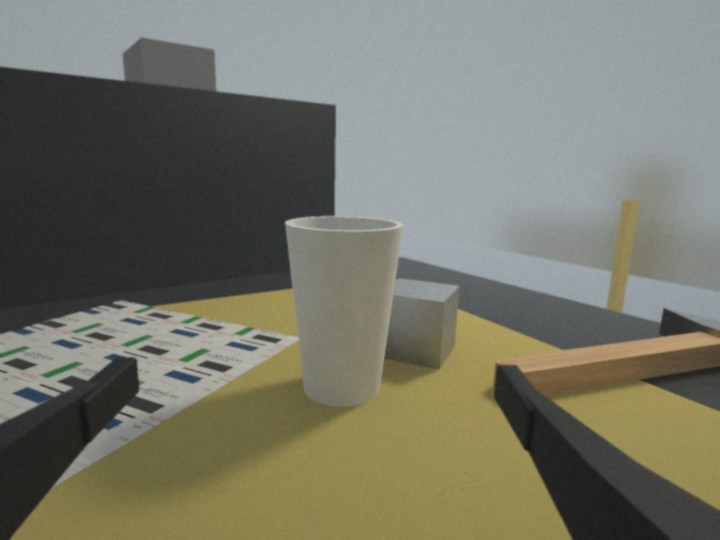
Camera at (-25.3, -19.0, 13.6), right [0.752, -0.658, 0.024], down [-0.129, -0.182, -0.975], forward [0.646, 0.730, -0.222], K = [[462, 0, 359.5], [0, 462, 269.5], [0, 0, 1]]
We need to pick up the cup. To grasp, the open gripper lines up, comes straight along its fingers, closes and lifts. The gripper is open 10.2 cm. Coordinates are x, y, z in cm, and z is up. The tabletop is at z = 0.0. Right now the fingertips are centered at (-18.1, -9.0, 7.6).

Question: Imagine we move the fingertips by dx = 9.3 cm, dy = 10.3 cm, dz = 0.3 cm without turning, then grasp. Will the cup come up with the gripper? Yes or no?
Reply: Yes

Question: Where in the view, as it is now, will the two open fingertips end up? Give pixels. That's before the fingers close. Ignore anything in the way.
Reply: (255, 263) and (431, 267)

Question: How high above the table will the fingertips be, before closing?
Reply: 8.0 cm
